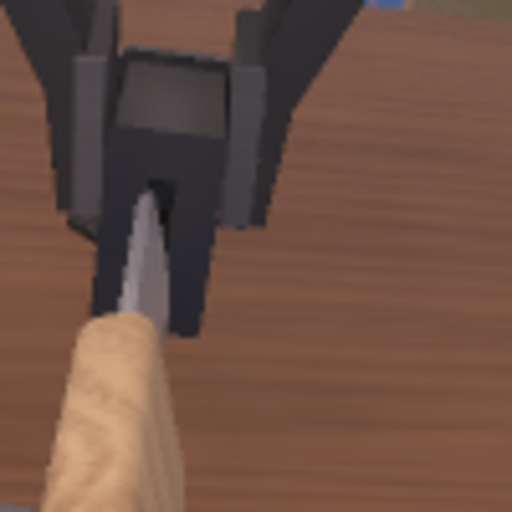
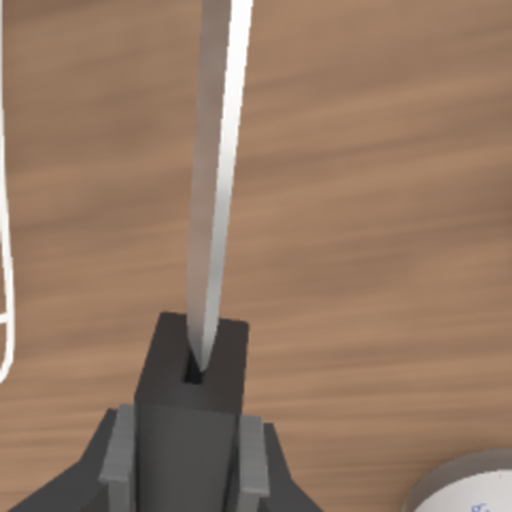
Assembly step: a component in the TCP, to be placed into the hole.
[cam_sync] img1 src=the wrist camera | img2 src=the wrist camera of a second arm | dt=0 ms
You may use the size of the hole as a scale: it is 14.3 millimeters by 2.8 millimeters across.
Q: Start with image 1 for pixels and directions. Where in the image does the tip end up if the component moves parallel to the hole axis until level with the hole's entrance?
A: (157, 222)
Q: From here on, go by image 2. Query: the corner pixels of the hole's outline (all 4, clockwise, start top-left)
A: (193, 334), (209, 336), (200, 383), (183, 381)
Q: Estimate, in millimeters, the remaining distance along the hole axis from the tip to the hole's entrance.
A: 2.0 mm
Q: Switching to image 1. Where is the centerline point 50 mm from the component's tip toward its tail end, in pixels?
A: (137, 381)
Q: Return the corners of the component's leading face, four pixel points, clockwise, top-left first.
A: (147, 192), (153, 191), (166, 260), (160, 261)
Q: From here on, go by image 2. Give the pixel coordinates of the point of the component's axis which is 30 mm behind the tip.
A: (214, 135)
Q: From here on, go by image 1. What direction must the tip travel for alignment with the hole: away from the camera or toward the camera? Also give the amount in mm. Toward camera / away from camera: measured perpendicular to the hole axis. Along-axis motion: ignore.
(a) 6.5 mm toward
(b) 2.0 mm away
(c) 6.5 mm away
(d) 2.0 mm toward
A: b
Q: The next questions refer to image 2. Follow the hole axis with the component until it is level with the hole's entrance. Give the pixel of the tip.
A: (195, 364)
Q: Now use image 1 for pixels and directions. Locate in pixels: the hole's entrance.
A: (156, 236)
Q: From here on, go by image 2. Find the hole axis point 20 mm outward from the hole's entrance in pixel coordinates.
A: (207, 232)
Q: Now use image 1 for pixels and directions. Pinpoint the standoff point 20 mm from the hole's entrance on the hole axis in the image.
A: (149, 290)
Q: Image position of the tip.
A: (157, 227)
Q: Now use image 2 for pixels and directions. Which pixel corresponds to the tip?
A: (196, 353)
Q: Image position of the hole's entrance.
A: (196, 357)
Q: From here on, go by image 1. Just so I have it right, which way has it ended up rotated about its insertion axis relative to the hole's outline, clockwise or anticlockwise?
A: Anticlockwise
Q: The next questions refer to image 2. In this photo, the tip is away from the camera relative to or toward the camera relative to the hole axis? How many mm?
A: toward, 2.0 mm
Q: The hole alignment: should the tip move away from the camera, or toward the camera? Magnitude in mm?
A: away, 2.0 mm
